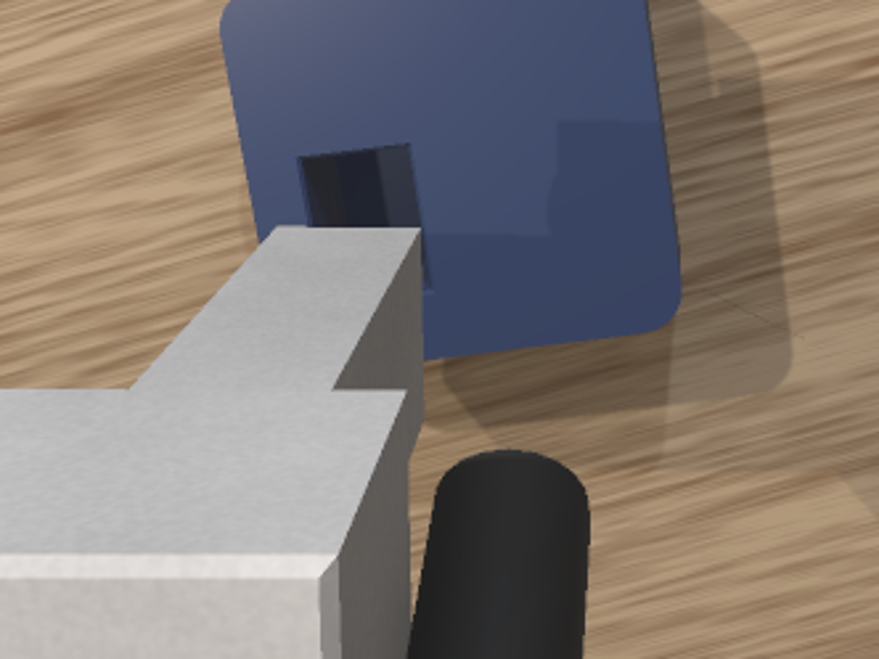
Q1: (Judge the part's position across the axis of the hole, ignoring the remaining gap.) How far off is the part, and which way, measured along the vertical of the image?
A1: 8.5 mm toward the top

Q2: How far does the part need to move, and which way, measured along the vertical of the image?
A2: 8.5 mm toward the bottom

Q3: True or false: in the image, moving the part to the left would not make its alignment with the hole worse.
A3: True

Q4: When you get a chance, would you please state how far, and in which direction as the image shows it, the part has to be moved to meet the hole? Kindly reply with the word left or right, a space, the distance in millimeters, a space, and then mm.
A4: left 13.3 mm

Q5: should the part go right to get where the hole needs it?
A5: no

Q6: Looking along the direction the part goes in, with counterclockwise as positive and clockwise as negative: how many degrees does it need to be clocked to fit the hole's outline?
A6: 8°

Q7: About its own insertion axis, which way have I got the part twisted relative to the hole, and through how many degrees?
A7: Clockwise, through 8 degrees.
